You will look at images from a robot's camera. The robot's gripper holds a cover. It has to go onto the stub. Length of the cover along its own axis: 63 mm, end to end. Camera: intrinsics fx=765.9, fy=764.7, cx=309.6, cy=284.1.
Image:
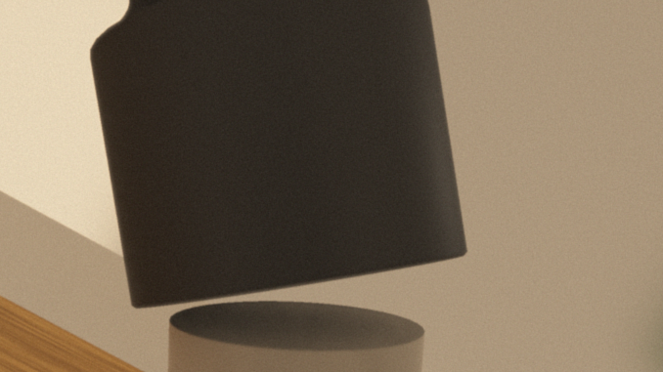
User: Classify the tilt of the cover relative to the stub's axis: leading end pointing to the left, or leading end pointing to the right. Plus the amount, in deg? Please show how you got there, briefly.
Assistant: Leading end at (300, 280)
20 mm back along its center line: (268, 80)
If it were straight, that would be at (310, 73)
The difference has a component of 42.5 px to the left
At about 10.33 px/mm, that's 42.5 / 10.33 = 4.1 mm
Its rear end leans asin(4.1 / 20) = 12° that way, so its leading end points to the right
=> Right, 12°
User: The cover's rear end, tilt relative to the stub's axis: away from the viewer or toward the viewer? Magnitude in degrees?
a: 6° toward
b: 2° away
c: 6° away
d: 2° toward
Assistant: c
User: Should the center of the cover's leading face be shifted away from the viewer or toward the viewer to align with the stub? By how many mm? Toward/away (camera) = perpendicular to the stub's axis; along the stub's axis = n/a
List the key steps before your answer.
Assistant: Leading end at (300, 280), stub at (297, 322)
Gap along the axis ≈ 4.2 mm
Pushed straight on, it lands at (298, 322)
Its miss has a component of 0.7 px toward the viewer
Scale that way ≈ 1.88 px/mm
Offset = 0.7 / 1.88 = 0.4 mm
=> Away, 0.4 mm
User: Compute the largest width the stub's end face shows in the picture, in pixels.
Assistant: 255 px
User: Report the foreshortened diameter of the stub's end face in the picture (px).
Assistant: 49 px
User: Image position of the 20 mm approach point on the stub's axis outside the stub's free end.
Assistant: (307, 119)
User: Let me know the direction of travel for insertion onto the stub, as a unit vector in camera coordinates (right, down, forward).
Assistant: [-0.05, 0.99, 0.14]
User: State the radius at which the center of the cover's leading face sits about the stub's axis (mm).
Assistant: 0.4 mm
